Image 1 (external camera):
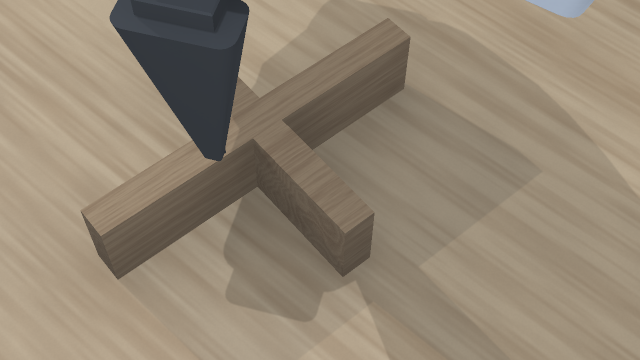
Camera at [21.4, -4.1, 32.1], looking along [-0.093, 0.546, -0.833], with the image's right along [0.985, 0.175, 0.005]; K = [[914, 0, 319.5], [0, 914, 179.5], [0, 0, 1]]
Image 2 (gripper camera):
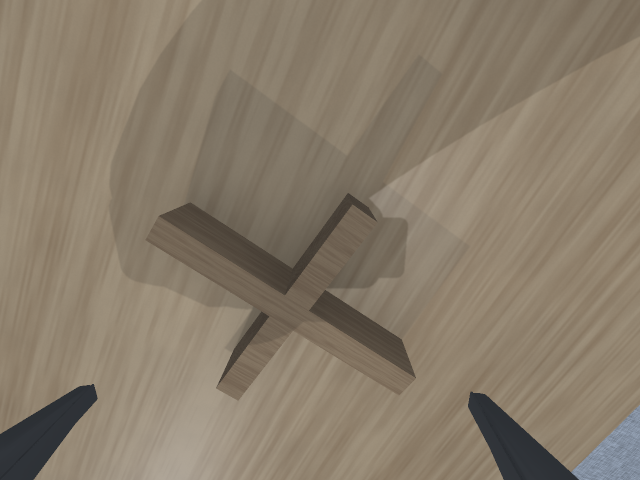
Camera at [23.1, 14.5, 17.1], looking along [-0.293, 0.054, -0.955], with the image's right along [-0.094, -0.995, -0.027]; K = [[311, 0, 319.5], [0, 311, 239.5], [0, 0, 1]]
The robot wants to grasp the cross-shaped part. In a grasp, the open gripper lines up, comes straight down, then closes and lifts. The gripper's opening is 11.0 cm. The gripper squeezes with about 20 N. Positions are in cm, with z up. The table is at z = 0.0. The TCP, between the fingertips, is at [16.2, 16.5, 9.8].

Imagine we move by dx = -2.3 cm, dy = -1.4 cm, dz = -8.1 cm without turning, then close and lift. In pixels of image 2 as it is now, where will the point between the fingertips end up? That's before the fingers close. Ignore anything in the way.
[330, 315]

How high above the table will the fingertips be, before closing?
1.6 cm

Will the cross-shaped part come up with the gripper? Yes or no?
Yes

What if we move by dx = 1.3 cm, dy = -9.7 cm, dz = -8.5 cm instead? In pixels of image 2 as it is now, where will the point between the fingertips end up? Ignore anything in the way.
[482, 240]

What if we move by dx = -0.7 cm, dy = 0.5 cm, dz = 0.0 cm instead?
[265, 414]

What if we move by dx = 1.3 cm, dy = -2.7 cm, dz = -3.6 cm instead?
[358, 292]

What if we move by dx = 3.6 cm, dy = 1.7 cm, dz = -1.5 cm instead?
[215, 265]

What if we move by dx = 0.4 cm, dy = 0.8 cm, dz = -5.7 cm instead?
[279, 294]

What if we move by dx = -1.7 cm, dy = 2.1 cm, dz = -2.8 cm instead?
[243, 377]

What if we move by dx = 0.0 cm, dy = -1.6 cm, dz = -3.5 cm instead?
[331, 325]
